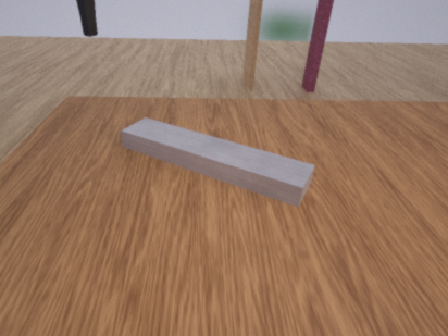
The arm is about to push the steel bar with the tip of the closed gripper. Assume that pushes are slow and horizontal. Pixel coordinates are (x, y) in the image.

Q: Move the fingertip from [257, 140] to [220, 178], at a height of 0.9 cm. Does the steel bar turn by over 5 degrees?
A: Yes
